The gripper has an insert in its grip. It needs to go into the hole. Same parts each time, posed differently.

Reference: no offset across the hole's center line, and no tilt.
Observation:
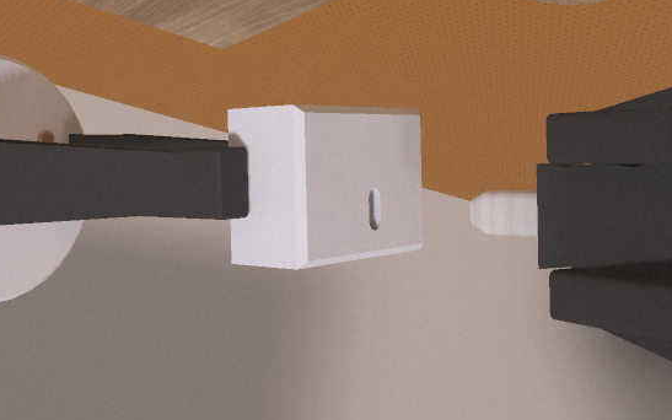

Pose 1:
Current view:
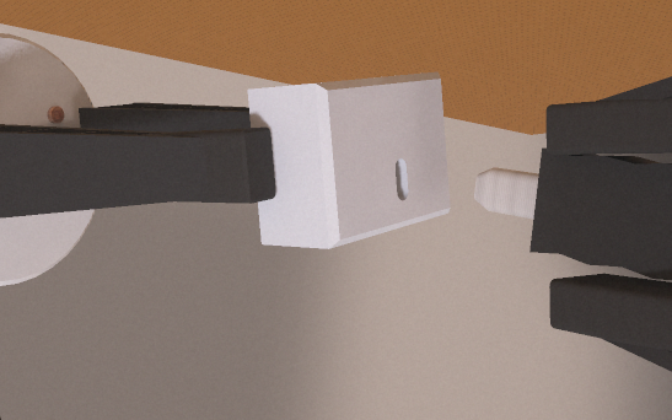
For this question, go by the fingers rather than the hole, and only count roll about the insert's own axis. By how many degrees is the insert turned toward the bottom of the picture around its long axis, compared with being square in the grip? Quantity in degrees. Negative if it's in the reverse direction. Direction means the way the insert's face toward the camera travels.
-2

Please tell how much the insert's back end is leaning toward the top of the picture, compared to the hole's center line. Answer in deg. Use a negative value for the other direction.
-8

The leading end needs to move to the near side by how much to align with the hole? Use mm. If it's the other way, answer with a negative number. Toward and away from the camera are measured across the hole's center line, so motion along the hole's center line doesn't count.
-0.7

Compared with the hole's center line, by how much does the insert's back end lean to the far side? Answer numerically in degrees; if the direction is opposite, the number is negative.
-4

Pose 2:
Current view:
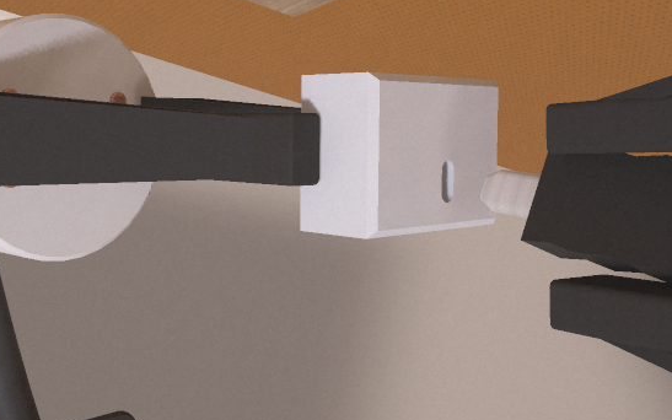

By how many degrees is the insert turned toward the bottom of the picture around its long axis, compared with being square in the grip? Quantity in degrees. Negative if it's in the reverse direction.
-20

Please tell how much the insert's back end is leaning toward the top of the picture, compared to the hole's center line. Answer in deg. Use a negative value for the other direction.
-5

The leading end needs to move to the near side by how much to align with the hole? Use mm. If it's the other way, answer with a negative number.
-2.6

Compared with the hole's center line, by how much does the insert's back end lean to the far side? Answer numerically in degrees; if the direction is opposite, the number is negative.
-7

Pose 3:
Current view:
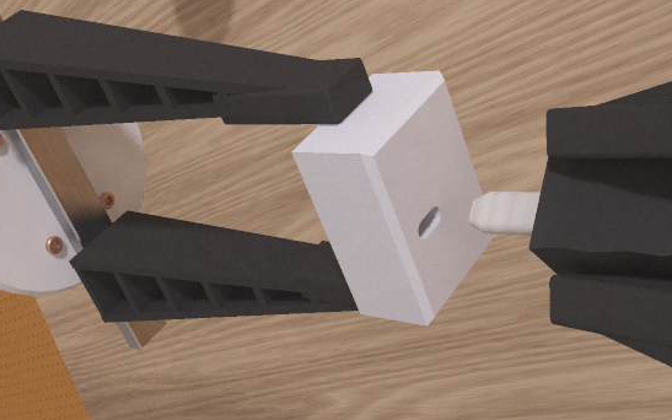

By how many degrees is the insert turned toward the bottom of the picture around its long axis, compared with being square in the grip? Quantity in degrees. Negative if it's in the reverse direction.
-27

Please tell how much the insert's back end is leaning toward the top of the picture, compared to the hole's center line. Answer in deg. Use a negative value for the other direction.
+2

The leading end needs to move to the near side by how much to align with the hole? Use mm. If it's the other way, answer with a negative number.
-4.3

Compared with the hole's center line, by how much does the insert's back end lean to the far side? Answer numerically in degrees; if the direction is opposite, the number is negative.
+1

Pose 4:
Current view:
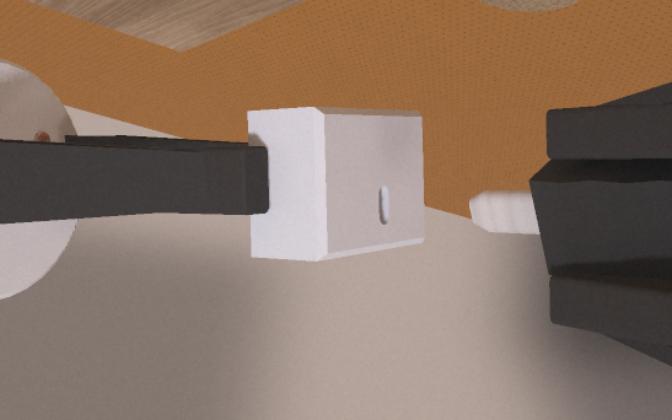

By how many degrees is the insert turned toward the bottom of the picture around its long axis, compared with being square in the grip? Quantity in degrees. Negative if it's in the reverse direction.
+22

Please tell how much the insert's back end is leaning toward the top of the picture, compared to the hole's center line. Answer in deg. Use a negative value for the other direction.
0

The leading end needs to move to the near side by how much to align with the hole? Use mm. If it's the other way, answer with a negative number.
-11.7

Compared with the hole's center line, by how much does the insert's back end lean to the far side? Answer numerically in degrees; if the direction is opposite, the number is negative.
-3

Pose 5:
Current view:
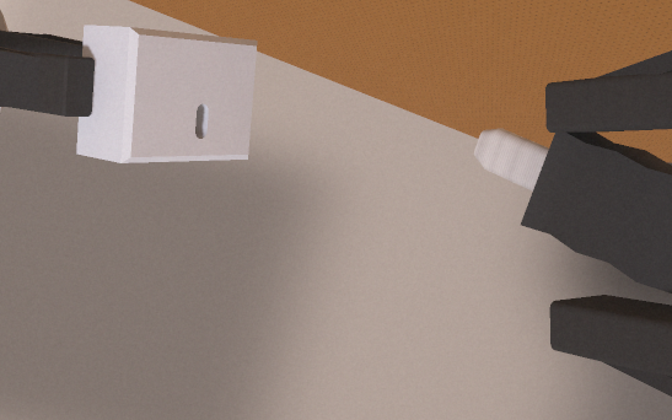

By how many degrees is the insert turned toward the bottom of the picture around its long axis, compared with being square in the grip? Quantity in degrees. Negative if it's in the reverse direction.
0

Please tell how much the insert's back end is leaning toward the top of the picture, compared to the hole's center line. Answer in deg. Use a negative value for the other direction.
-15

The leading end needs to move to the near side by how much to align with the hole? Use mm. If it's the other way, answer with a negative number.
-1.8

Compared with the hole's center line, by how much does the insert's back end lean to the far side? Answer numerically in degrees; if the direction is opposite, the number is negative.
+1

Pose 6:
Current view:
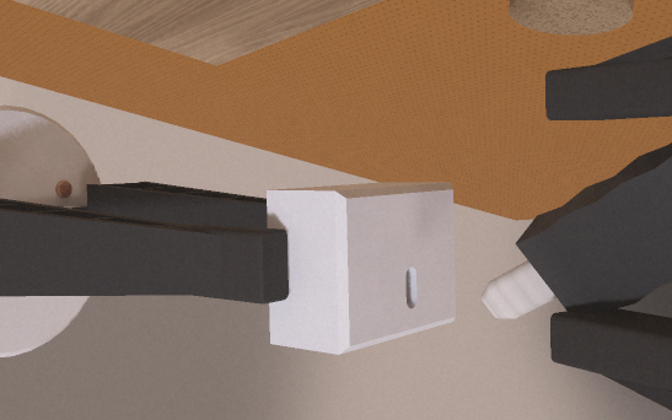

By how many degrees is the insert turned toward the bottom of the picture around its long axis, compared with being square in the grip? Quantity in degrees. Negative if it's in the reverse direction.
+22

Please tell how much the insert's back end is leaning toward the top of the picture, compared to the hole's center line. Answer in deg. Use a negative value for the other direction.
+28

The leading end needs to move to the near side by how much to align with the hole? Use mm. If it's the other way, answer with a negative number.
-4.3

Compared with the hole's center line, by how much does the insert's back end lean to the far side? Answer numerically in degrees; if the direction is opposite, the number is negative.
-9

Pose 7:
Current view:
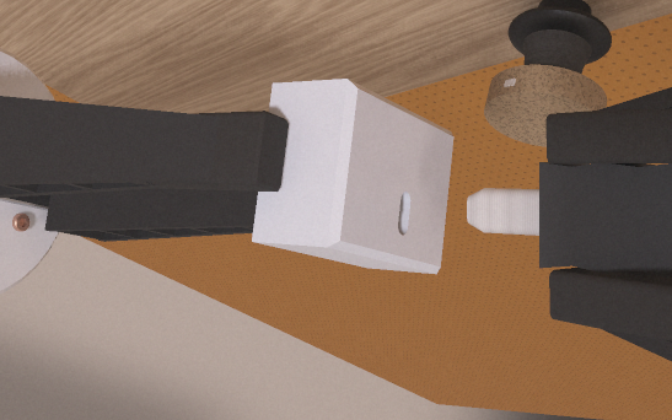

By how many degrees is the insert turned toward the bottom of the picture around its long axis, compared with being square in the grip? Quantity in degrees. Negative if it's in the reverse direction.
0

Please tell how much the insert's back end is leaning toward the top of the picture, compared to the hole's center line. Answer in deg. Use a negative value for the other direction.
0

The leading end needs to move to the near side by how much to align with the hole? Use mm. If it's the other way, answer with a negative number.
-0.6

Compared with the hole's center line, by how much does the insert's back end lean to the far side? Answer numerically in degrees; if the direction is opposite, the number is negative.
0
